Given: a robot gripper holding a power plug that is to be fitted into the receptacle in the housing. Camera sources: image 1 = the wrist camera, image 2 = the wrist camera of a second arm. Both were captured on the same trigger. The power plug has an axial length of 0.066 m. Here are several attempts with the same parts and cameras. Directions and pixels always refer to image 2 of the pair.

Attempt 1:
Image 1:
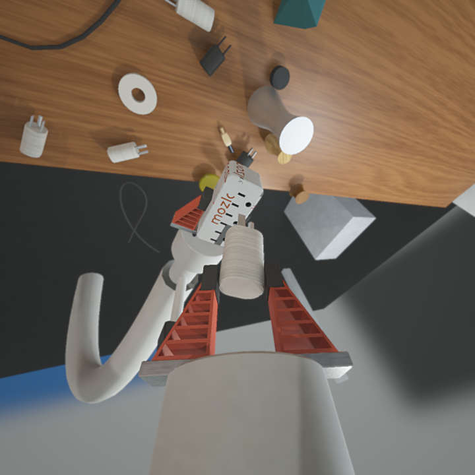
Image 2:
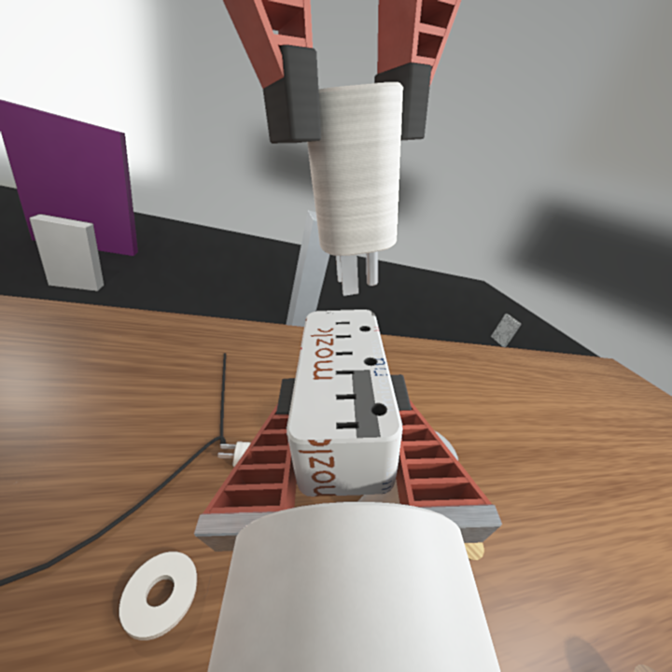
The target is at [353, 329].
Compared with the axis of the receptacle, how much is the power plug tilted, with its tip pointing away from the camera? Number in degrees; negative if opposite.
5
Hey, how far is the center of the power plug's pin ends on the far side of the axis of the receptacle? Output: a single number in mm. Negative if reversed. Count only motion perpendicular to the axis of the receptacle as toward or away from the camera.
-3.3
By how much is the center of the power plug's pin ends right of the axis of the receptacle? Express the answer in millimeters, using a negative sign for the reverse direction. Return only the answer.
2.8
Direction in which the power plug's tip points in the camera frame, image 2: [0.08, 0.80, 0.60]

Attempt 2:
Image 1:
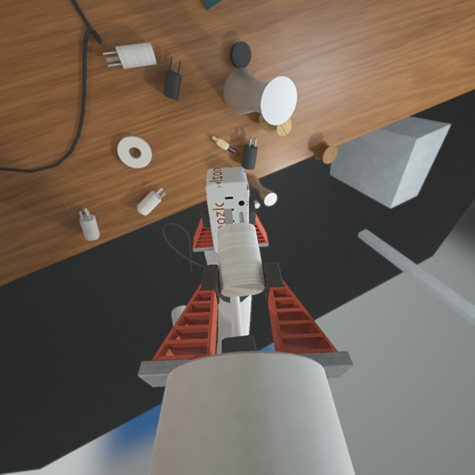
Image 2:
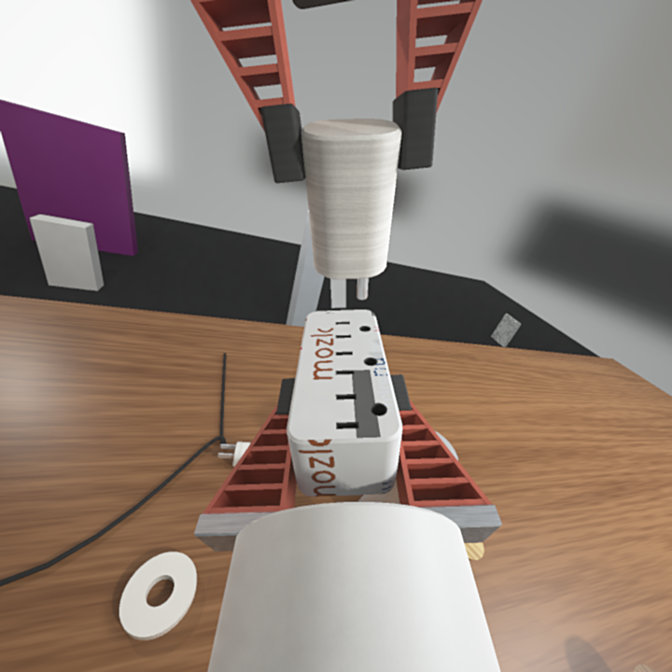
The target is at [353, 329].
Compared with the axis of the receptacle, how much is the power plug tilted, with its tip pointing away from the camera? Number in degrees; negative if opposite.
14
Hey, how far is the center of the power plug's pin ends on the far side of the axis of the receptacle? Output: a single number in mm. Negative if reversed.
0.9
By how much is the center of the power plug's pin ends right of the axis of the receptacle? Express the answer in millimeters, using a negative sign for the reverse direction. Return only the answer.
-1.7
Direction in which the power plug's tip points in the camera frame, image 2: [0.02, 0.69, 0.72]

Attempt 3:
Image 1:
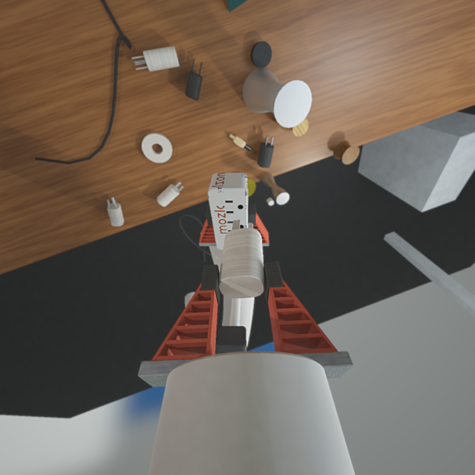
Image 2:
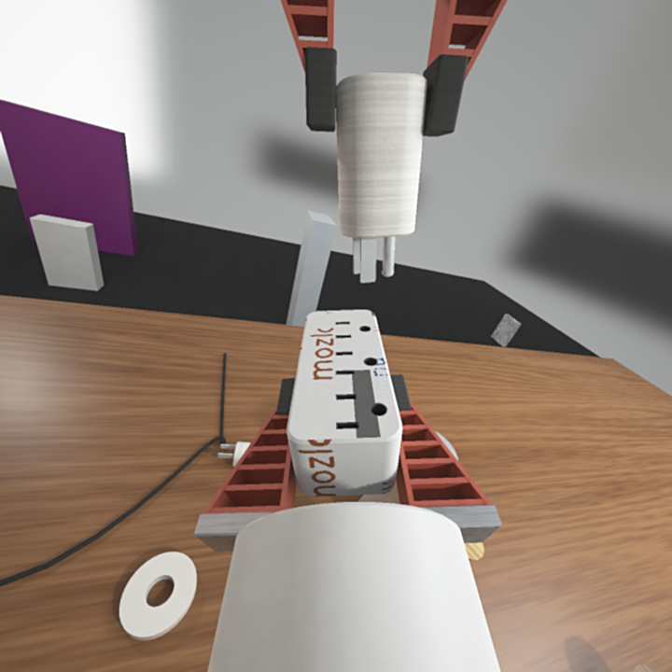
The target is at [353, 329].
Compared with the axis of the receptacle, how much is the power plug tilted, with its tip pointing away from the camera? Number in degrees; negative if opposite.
-3
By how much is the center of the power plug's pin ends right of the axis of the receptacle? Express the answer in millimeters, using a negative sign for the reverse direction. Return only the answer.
9.8
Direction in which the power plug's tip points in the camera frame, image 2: [0.03, 0.87, 0.48]

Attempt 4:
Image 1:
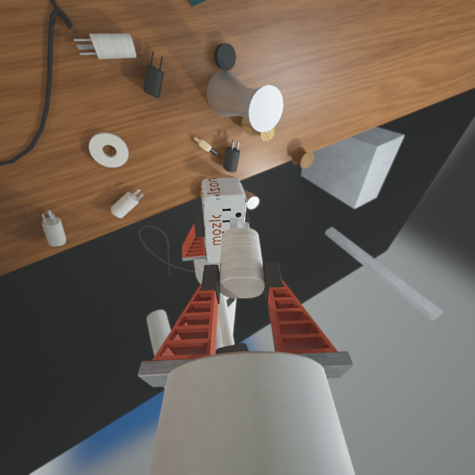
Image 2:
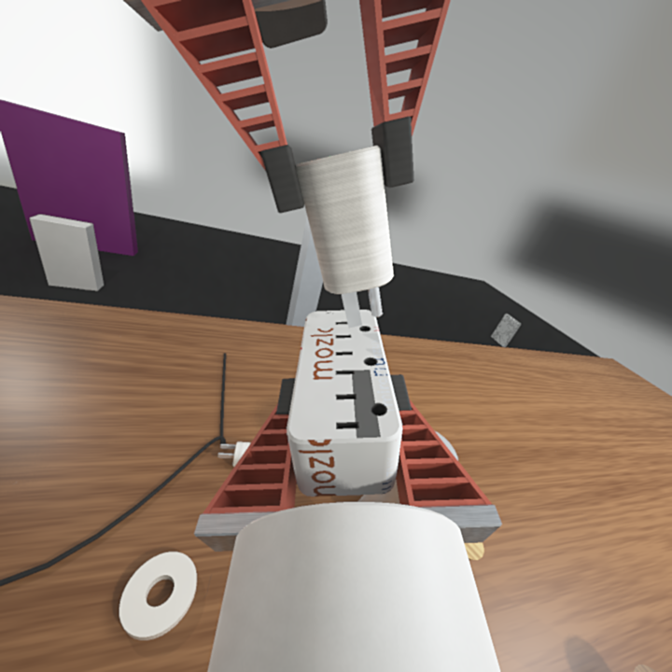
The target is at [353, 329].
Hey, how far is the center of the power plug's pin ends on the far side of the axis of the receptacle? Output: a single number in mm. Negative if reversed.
-3.2
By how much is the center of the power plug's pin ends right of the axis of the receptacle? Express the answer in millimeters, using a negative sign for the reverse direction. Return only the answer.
5.5
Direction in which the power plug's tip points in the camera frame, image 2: [0.19, 0.83, 0.52]

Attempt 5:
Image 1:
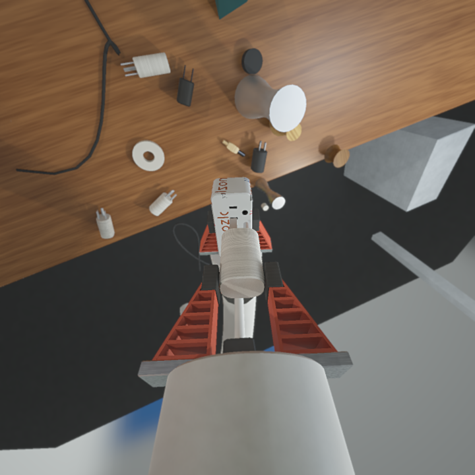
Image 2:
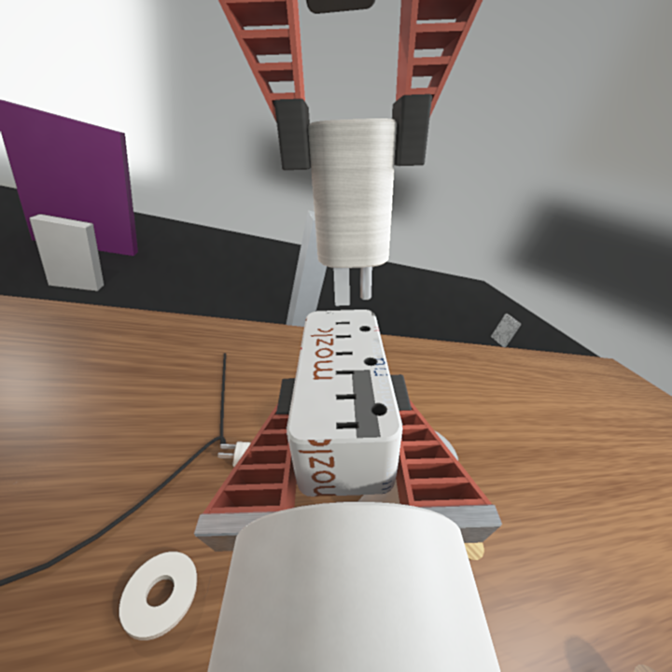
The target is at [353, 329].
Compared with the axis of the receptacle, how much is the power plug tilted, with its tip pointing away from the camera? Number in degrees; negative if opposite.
0
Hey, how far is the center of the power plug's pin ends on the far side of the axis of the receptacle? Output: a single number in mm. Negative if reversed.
0.0
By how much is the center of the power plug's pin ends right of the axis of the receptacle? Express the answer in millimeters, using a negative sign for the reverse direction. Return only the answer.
0.0
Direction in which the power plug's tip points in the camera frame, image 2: [0.03, 0.84, 0.54]
